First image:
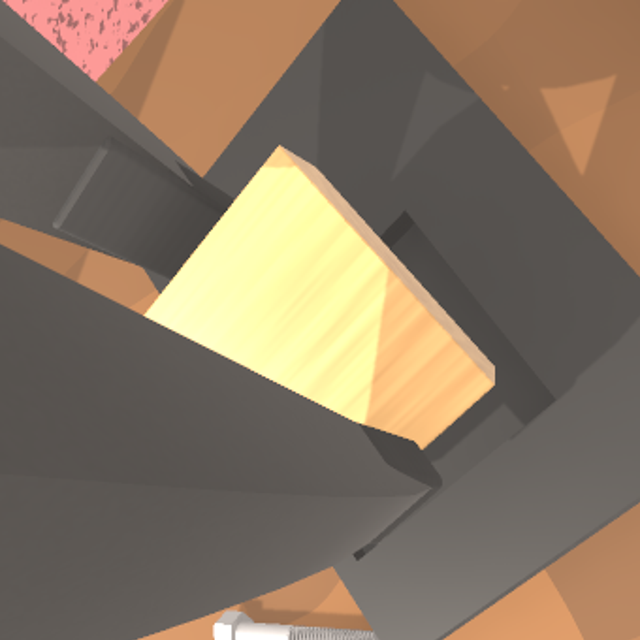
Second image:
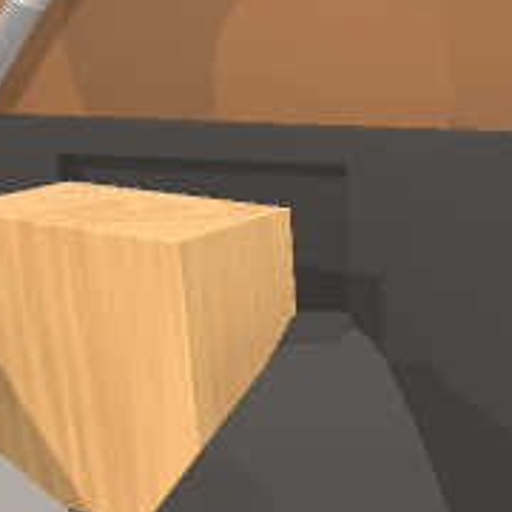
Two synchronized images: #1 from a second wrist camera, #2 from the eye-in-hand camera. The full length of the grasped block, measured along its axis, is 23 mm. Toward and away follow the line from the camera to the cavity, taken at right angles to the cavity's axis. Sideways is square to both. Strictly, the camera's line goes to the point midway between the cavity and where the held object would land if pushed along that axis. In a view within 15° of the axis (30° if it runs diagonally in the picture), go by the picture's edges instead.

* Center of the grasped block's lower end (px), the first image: (317, 363)
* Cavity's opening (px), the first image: (380, 390)
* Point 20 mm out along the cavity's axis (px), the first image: (333, 371)
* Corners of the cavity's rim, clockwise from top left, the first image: (405, 210), (556, 400), (357, 561), (241, 382)
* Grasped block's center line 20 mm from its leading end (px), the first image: (289, 377)
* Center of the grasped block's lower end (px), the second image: (186, 331)
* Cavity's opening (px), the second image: (208, 301)
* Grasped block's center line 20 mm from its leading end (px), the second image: (91, 370)
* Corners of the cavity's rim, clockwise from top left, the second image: (57, 153), (347, 164), (349, 438), (82, 424)
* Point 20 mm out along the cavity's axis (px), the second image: (173, 335)
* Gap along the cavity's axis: 21.4 mm
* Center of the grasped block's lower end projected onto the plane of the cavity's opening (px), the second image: (222, 295)
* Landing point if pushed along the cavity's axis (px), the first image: (369, 384)
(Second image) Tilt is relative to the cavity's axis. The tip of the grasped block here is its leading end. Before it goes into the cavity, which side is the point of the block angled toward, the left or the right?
It's angled toward the right.
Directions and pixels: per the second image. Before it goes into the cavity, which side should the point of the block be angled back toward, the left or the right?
It should be angled back toward the left.
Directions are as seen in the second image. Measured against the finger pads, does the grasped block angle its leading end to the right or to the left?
Right
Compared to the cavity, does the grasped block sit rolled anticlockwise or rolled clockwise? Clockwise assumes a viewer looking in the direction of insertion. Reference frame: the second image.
Anticlockwise
